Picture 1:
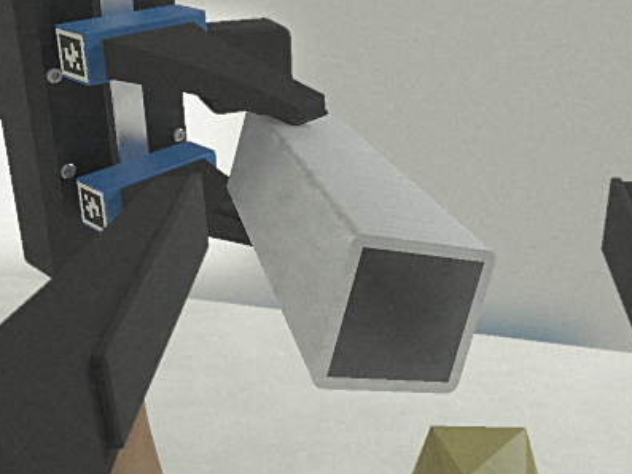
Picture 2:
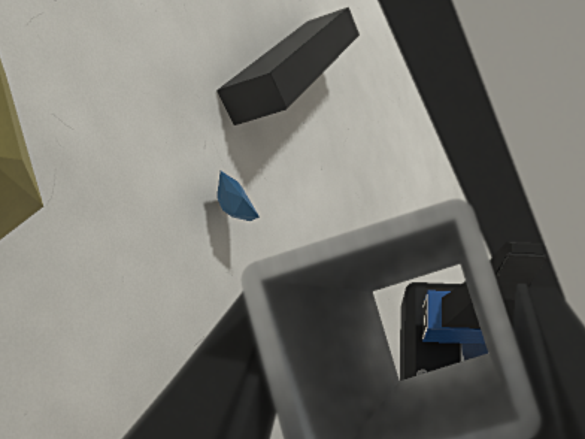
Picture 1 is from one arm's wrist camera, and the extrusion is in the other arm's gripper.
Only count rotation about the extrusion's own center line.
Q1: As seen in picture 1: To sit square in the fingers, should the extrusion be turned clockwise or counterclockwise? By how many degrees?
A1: Counterclockwise, 18 degrees

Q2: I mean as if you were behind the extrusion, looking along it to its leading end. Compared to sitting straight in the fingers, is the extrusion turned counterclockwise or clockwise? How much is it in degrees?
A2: Counterclockwise, 18 degrees

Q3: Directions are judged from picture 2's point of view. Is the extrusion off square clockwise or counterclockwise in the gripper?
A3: Counterclockwise

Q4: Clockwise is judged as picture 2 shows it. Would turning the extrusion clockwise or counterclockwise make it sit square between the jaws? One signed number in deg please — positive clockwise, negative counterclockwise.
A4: 18
